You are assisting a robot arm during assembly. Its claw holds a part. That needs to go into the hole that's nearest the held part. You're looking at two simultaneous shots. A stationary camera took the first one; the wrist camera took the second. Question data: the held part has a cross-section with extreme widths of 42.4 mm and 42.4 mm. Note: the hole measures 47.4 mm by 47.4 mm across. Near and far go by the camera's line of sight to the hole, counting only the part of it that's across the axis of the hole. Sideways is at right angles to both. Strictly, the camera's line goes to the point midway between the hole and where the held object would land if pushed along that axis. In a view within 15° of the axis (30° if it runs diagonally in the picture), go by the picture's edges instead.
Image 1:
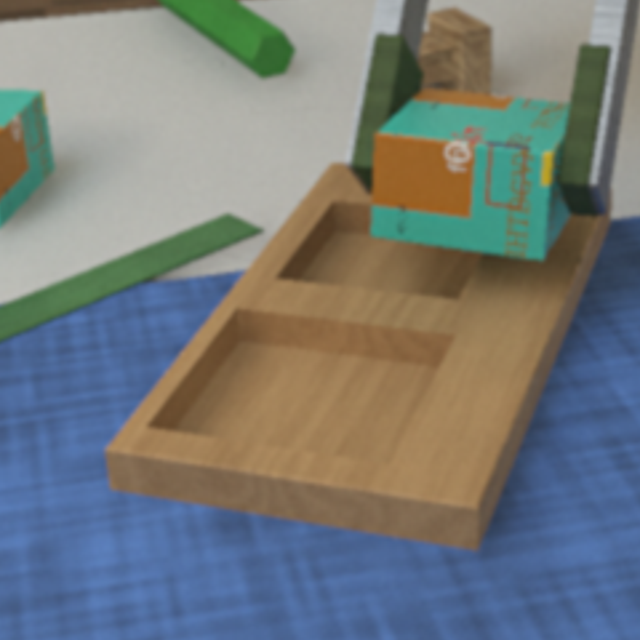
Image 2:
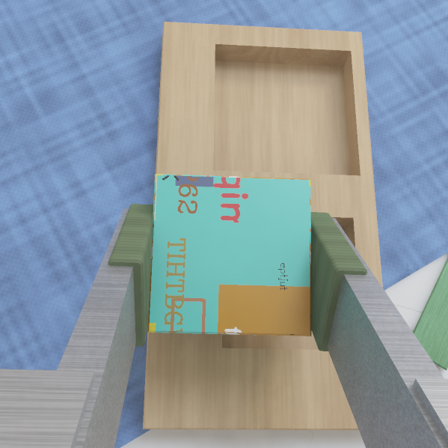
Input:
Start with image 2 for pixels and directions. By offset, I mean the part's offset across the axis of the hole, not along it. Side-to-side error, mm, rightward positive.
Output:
-20.1 mm
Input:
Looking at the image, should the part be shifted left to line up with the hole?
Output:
No
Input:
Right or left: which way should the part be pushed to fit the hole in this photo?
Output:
It should be pushed to the right.
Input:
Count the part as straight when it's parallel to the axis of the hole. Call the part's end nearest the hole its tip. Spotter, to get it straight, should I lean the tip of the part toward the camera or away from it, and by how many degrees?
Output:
Toward the camera, 6°
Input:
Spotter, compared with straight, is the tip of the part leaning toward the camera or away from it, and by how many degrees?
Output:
Away from the camera, 6°
